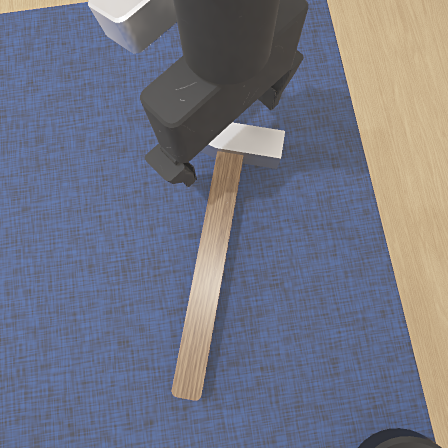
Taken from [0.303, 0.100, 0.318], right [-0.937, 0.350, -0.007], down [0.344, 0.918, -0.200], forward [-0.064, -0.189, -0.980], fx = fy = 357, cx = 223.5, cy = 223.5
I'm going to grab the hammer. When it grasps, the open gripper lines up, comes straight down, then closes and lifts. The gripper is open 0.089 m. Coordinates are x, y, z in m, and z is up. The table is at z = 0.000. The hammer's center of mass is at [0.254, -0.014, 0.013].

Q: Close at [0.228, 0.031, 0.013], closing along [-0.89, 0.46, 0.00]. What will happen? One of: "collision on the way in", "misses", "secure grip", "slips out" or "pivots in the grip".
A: collision on the way in
